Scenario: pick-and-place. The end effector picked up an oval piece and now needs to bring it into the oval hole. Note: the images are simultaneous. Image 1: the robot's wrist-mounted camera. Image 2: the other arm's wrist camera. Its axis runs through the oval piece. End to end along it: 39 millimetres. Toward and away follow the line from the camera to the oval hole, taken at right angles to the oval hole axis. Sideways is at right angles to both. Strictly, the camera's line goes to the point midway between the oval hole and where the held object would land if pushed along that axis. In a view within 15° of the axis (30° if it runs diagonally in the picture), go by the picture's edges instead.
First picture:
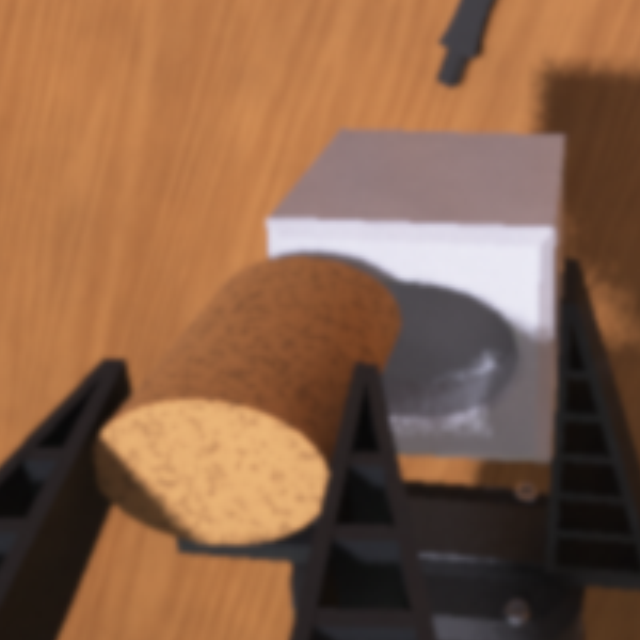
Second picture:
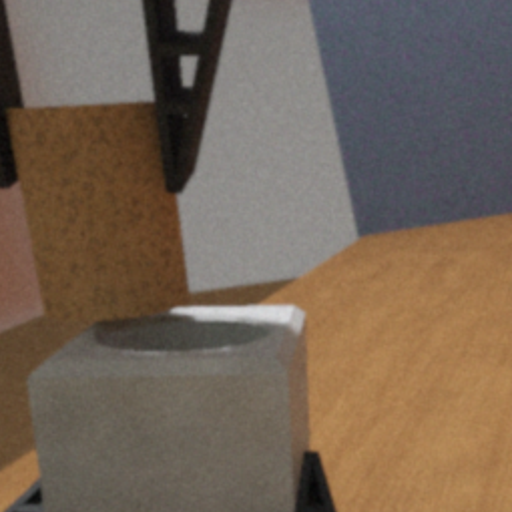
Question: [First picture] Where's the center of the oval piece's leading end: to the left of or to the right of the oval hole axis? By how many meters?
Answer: left, 0.017 m

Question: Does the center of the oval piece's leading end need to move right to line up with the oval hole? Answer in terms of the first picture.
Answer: yes

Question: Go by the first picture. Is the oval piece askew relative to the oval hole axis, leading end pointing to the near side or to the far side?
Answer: near side

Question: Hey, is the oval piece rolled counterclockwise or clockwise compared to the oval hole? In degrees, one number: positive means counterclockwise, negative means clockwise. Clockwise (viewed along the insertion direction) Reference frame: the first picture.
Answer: +1

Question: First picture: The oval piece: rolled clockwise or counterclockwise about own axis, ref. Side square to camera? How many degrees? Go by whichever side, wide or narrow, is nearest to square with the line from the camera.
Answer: counterclockwise, 32 deg
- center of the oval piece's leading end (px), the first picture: (307, 315)
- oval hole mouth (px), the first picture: (412, 354)
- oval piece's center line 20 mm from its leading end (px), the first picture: (263, 386)
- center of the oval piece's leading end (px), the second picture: (118, 306)
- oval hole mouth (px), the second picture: (186, 331)
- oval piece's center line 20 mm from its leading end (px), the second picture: (102, 206)
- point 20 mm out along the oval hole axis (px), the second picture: (178, 227)
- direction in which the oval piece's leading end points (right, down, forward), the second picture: [0.05, 0.96, 0.27]
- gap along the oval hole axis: 0.003 m
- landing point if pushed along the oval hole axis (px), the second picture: (119, 322)
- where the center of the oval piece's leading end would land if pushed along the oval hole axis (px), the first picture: (313, 305)

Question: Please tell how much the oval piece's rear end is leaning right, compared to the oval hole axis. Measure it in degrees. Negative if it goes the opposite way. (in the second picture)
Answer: -3

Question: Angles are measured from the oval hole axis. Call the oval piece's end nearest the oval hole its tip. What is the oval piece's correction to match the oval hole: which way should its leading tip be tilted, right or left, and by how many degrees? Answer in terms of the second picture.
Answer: Left, 3 degrees
